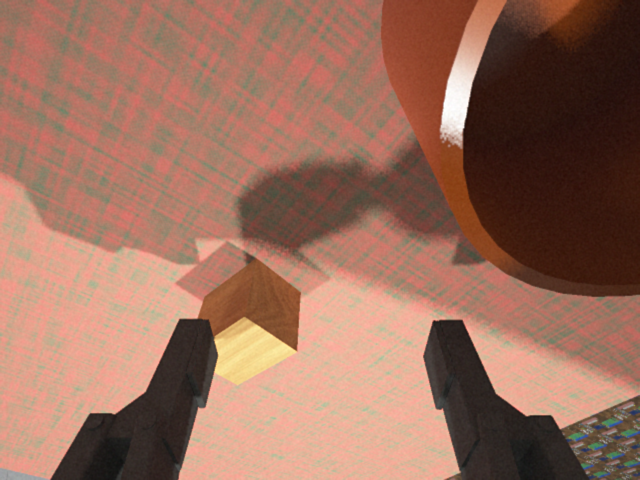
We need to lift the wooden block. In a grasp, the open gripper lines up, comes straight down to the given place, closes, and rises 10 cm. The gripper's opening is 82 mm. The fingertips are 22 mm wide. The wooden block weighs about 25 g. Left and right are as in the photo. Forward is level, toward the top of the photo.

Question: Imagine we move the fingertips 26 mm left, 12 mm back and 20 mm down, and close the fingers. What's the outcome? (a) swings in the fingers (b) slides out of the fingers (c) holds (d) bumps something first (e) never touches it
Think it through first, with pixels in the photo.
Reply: Open fingertips: (171, 318) and (355, 319)
Their height above the table: 22 mm
Way in: clear.
The fingers overlap it by 13 mm from their tips.
Width at the pads: 48 mm
Once gripped, the pads press on it head-on.
Weight: about 25 g
Center of mass: (247, 321), 7 mm horizontally from the middle of where it's gripped
The pads can hold that.
Answer: c

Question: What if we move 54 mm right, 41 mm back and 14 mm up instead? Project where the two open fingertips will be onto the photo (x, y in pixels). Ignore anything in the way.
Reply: (351, 426) and (546, 427)

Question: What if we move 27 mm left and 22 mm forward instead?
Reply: (127, 297) and (361, 298)

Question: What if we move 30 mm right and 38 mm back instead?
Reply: (296, 391) and (480, 392)

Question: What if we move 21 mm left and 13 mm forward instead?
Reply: (151, 314) and (376, 315)

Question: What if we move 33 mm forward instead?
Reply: (198, 274) and (443, 275)

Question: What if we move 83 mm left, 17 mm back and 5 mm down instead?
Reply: (26, 352) and (220, 353)

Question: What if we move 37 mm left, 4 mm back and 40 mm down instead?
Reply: (156, 274) and (329, 275)
